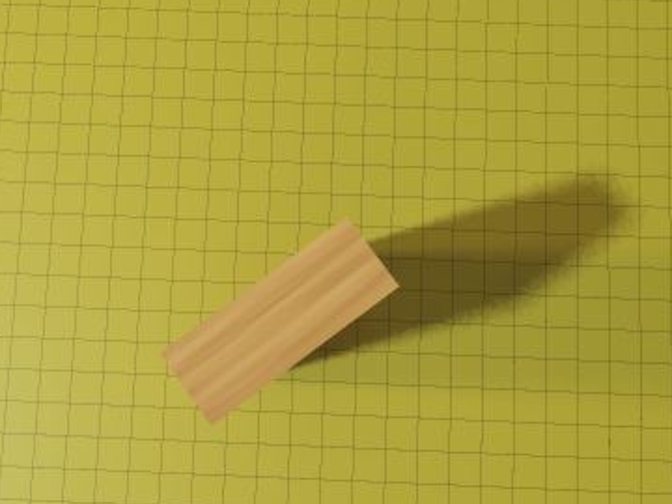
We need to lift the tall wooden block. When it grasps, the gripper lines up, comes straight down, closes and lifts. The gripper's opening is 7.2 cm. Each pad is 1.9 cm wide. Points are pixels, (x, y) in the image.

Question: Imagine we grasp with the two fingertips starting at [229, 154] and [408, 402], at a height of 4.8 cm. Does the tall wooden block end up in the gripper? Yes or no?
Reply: Yes
